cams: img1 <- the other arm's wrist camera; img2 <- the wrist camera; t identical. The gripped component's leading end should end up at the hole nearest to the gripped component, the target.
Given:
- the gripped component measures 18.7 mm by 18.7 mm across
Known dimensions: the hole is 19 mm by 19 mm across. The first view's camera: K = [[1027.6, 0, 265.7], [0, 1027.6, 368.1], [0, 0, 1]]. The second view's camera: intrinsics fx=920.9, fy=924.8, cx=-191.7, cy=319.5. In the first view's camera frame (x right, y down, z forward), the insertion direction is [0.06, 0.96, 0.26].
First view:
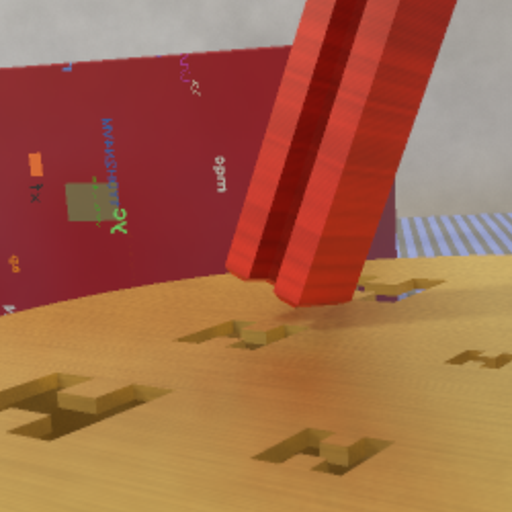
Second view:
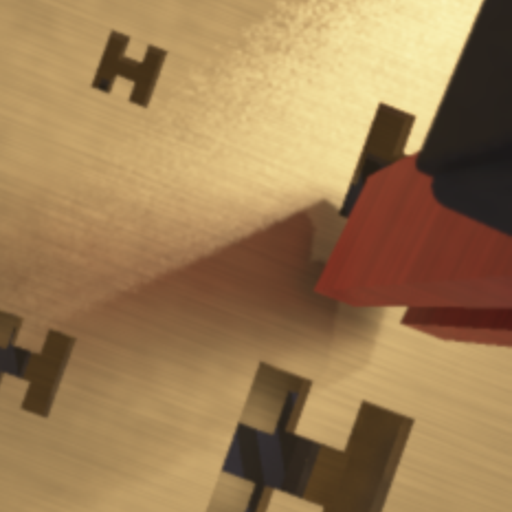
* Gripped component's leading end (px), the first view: (287, 289)
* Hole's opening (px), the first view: (242, 333)
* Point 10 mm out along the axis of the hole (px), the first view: (239, 281)
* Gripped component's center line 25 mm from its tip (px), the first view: (327, 168)
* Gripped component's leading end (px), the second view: (403, 258)
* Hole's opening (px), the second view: (413, 179)
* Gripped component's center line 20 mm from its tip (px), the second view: (447, 250)
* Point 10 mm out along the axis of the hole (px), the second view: (461, 169)
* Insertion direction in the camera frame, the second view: [-0.04, 0.00, 1.00]
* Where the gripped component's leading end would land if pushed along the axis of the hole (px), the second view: (377, 260)
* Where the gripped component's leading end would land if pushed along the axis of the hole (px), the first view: (288, 319)

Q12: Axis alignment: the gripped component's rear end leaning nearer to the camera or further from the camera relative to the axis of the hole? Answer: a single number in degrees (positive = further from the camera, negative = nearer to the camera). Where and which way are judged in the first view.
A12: -5.4

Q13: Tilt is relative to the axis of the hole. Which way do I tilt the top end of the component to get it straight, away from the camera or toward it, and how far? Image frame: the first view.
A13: Away from the camera, 5.4 degrees

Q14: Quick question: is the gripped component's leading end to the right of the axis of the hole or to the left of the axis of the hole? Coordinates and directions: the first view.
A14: Right

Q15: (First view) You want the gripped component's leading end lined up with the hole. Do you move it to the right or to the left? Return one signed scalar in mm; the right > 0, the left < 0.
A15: -9

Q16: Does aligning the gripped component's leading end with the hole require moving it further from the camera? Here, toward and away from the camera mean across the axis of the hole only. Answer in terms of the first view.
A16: No

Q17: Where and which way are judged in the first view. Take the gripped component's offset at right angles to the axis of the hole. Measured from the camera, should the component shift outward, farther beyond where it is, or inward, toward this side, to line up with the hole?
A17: Inward

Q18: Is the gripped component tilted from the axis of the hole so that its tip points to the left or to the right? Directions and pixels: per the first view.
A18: Left

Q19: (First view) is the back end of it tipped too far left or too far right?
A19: right
